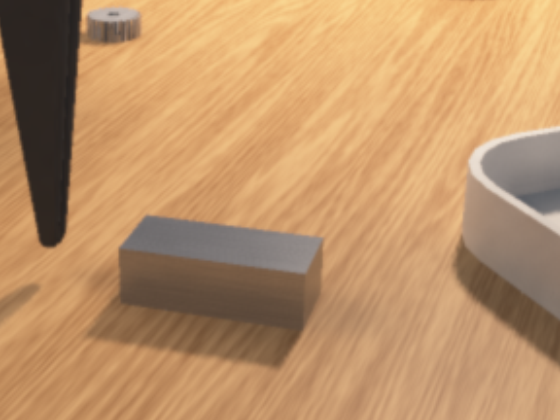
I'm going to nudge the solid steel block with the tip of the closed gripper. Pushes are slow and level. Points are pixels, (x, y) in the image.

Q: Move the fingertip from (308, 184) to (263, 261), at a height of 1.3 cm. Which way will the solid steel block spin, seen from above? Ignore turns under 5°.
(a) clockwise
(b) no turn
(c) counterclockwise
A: a
